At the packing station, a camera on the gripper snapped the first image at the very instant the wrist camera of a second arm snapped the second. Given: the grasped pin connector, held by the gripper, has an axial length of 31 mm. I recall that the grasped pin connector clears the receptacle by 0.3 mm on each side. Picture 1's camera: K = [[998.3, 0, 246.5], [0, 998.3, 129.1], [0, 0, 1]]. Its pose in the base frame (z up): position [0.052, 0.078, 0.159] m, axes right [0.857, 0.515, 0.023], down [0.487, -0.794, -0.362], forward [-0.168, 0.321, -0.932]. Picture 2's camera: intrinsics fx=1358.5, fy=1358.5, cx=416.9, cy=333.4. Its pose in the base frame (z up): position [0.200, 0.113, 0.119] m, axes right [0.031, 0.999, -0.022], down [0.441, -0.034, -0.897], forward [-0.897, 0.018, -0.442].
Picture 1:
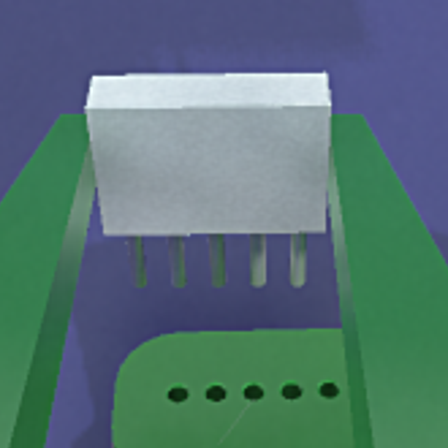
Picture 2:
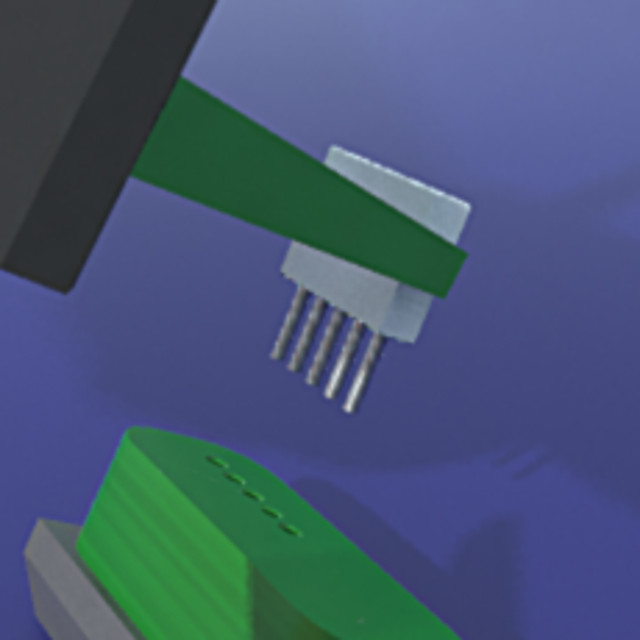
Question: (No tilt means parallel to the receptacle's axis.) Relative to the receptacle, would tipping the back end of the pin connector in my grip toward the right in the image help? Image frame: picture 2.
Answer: Yes
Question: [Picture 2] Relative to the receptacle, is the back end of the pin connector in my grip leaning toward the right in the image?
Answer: No
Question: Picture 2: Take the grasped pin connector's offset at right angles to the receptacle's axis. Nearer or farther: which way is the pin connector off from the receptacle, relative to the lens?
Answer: Farther
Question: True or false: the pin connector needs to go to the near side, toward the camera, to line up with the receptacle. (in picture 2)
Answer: True
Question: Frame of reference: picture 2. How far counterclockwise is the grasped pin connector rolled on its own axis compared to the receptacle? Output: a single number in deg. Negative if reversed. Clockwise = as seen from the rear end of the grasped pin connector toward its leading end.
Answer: -2.1
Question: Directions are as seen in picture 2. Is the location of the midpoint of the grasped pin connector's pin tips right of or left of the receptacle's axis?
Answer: right
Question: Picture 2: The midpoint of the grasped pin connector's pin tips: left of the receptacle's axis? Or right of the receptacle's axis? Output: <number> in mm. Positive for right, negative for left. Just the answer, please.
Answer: +1.1
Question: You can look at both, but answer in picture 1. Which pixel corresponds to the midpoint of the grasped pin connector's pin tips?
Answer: (218, 281)
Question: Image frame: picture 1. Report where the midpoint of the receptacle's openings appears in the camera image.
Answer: (253, 390)
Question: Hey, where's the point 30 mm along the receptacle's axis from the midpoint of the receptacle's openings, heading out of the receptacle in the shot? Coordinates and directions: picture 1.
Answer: (255, 223)
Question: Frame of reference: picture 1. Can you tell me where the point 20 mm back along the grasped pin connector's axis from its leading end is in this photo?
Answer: (212, 163)
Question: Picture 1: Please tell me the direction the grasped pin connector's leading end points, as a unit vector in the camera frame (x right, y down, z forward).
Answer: [0.02, 0.78, 0.62]
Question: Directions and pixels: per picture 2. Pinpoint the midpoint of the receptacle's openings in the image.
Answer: (251, 494)
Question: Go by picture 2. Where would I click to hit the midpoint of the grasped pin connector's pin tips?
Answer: (312, 383)
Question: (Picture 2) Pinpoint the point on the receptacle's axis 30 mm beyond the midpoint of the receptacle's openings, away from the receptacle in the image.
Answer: (346, 290)
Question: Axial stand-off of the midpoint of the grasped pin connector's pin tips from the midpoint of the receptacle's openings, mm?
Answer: 15.8 mm
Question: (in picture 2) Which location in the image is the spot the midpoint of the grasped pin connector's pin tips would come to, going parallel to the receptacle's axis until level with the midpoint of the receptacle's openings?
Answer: (264, 486)
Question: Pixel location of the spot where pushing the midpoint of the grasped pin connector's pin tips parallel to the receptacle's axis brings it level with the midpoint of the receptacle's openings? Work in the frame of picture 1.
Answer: (220, 363)
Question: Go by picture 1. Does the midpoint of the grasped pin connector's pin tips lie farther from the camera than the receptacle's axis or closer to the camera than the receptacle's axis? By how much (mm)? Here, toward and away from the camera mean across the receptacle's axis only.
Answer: 4.7 mm farther
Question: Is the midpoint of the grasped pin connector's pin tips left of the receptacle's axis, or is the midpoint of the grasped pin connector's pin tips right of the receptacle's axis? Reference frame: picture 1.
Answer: left
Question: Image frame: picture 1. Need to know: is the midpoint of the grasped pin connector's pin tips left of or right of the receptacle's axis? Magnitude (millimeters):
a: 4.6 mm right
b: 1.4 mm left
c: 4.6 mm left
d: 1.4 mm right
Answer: c
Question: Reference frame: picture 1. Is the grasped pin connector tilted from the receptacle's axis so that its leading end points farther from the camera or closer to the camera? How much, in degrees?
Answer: 2.0° farther
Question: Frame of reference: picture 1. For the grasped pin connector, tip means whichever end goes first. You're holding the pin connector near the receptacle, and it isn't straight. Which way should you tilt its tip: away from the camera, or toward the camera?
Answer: toward
